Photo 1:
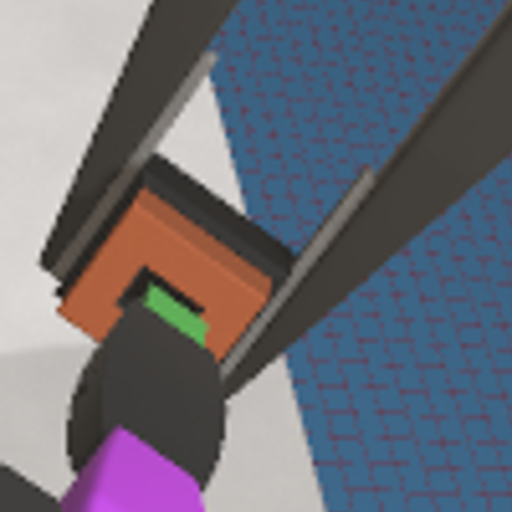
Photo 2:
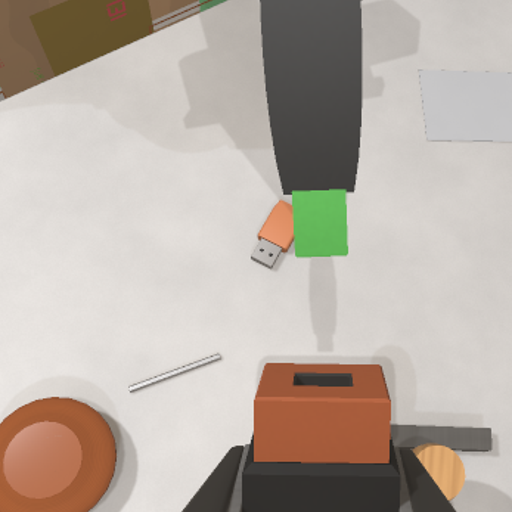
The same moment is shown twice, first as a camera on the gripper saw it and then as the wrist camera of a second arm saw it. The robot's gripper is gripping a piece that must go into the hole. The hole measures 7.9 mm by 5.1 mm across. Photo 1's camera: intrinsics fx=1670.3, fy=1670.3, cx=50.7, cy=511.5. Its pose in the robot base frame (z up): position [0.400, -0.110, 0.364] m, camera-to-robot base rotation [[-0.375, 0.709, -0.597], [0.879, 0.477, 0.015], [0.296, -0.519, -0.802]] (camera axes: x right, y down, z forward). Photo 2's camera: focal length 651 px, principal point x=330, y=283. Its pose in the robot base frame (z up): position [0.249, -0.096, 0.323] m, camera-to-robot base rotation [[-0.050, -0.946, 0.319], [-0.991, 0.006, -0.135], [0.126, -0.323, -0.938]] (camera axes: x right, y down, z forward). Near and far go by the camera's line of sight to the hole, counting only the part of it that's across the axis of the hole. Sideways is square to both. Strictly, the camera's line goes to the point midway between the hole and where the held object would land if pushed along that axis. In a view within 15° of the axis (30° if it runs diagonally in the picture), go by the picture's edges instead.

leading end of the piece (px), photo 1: x=167, y=318
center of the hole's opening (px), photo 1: x=159, y=306
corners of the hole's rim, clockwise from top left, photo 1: x=144, y=268, x=200, y=309, x=174, y=344, x=118, y=303
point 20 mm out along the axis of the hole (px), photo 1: x=135, y=355
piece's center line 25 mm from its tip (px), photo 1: x=152, y=396
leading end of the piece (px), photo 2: x=322, y=254
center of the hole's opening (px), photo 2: x=323, y=379
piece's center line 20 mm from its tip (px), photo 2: x=315, y=99
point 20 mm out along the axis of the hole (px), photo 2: x=325, y=243
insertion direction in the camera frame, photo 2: [-0.02, 0.98, 0.19]
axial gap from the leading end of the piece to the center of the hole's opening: 19 mm
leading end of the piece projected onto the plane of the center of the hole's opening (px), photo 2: x=319, y=390
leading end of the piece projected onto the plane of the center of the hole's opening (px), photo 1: x=187, y=275
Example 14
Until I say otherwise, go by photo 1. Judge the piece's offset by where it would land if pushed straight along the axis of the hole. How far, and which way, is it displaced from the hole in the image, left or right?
1 mm right
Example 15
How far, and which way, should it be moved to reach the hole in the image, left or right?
1 mm left
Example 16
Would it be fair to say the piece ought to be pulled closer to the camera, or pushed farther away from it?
pushed
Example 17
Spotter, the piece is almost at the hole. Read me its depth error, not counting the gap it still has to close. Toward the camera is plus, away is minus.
+5 mm
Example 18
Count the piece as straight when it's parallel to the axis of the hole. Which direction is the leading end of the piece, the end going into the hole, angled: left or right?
left
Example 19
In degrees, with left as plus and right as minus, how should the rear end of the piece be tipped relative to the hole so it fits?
+4°
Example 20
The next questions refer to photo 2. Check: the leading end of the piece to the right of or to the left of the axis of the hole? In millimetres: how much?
0 mm
